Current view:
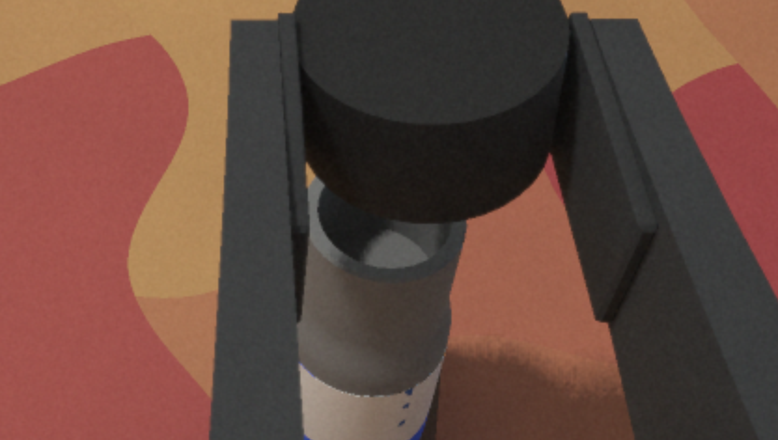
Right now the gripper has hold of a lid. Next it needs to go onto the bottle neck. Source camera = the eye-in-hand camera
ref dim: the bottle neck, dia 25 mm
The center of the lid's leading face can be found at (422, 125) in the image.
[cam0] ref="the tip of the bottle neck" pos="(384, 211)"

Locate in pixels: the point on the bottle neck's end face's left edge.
(307, 196)
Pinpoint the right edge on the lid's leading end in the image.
(551, 140)
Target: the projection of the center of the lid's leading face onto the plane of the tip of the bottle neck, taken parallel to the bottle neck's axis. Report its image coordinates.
(395, 264)
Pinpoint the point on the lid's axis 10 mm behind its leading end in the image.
(425, 69)
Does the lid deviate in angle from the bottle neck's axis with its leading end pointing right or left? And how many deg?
6° right
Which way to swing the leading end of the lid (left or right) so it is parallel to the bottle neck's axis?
Left
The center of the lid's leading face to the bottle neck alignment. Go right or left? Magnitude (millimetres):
3.0 mm left
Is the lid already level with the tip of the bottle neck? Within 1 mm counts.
No
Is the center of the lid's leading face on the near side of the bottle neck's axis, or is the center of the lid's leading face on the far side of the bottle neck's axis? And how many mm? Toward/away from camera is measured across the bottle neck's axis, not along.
9.2 mm to the near side
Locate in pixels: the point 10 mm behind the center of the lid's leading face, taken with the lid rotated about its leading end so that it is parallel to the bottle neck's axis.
(433, 70)
